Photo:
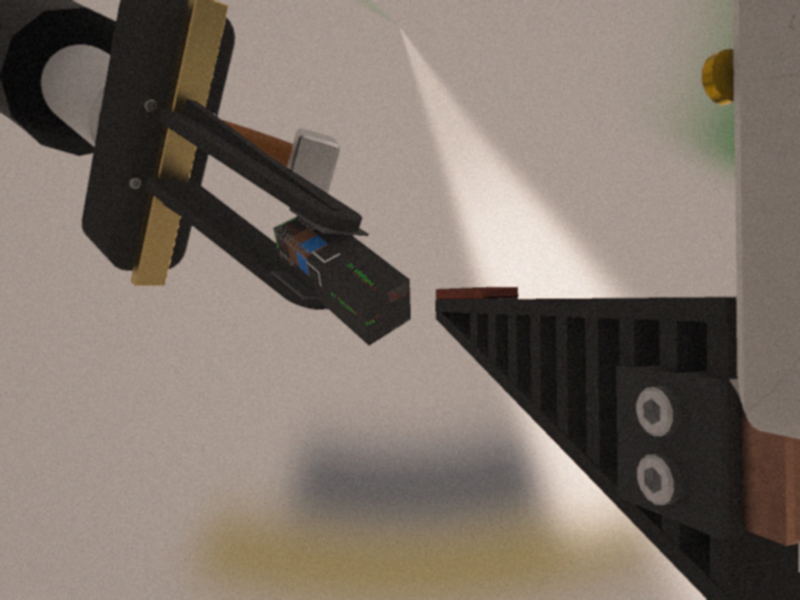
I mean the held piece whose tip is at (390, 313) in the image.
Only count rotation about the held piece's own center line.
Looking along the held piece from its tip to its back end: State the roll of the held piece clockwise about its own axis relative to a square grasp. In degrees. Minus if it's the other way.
-31
